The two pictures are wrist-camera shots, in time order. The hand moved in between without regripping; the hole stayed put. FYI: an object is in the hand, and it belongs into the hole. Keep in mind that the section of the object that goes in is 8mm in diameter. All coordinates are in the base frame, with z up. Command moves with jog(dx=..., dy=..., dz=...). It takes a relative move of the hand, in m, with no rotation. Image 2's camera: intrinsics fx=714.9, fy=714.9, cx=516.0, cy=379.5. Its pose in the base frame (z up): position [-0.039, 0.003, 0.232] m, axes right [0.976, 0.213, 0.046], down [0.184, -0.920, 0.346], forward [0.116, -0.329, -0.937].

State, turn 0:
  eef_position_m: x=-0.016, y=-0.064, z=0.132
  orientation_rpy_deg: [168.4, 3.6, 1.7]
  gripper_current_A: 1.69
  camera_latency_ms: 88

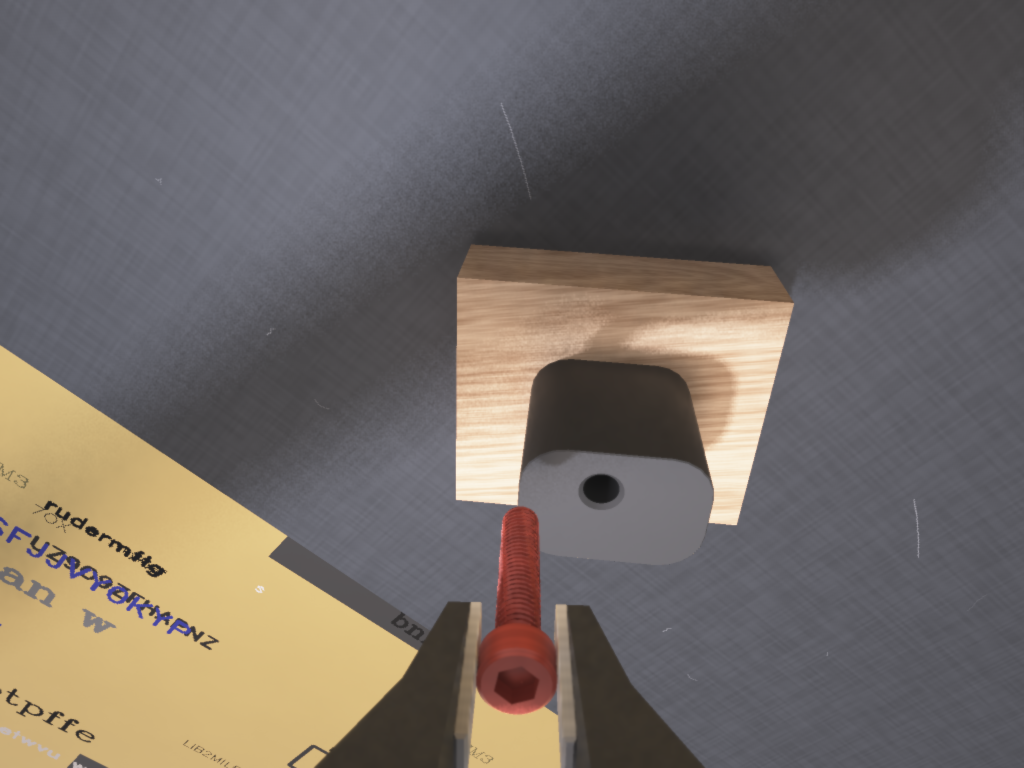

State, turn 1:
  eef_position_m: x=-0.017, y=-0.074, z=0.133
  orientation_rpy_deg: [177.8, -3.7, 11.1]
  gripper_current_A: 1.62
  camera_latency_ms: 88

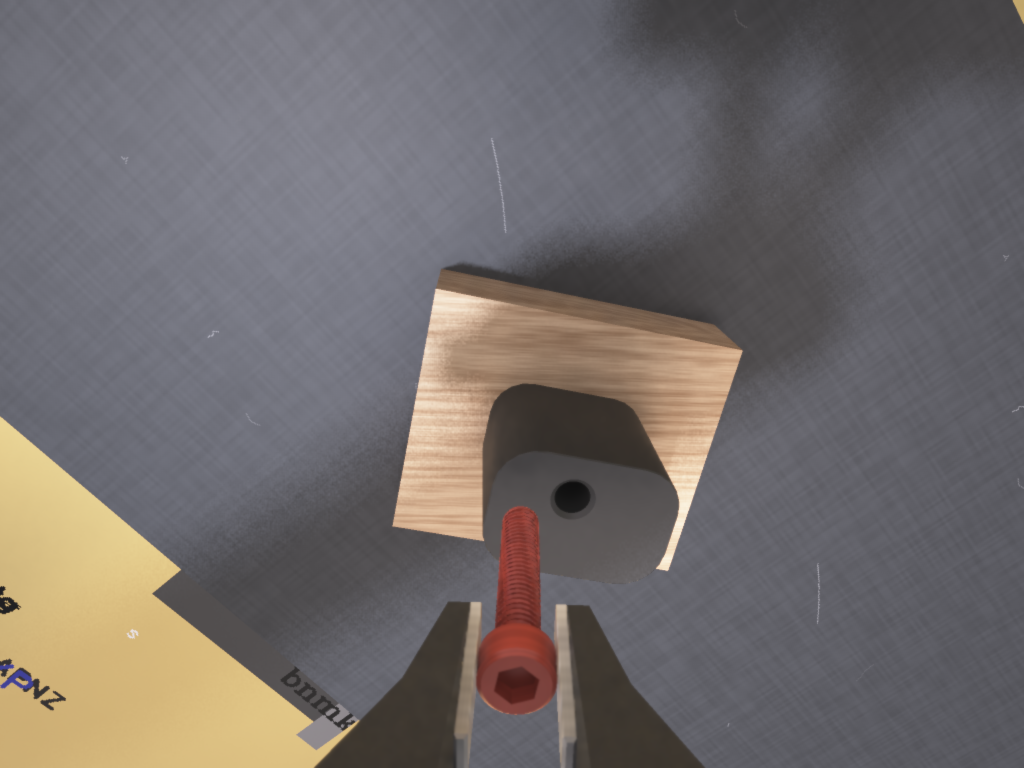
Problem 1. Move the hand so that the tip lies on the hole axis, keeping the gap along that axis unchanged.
jog(dx=0.015, dy=-0.004, dz=0.000)
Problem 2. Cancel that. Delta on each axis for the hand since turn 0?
x=-0.001, y=-0.010, z=0.001
